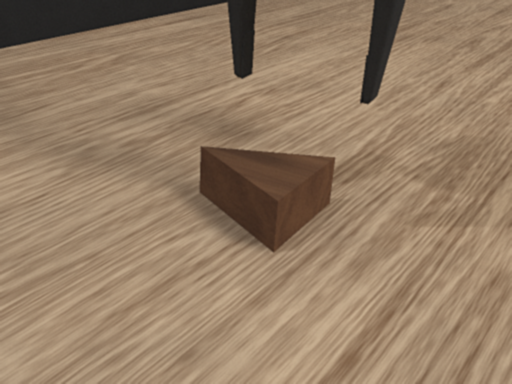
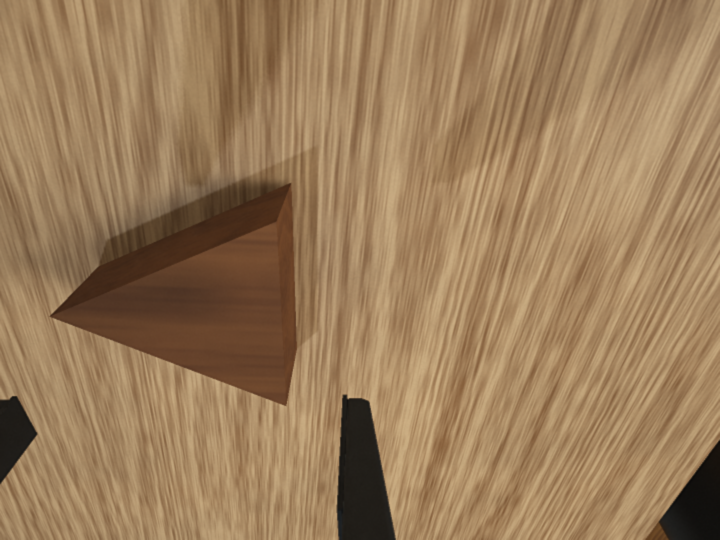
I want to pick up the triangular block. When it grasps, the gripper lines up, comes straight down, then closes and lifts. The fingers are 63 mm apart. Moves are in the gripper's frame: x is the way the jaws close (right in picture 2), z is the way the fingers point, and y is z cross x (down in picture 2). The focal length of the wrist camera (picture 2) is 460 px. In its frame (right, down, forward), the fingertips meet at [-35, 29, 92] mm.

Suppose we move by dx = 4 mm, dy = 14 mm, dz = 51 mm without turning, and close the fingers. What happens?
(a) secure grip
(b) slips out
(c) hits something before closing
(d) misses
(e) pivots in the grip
c

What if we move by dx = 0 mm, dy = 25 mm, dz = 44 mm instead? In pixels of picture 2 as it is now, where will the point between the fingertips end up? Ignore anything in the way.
[249, 358]

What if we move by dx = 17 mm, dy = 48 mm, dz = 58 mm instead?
[313, 382]

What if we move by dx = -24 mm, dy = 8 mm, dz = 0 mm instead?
[76, 441]

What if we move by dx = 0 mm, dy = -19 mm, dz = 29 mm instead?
[209, 259]

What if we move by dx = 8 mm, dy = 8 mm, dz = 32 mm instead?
[260, 343]

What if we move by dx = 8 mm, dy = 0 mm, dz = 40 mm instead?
[261, 300]

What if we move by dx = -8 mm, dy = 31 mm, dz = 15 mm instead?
[200, 451]
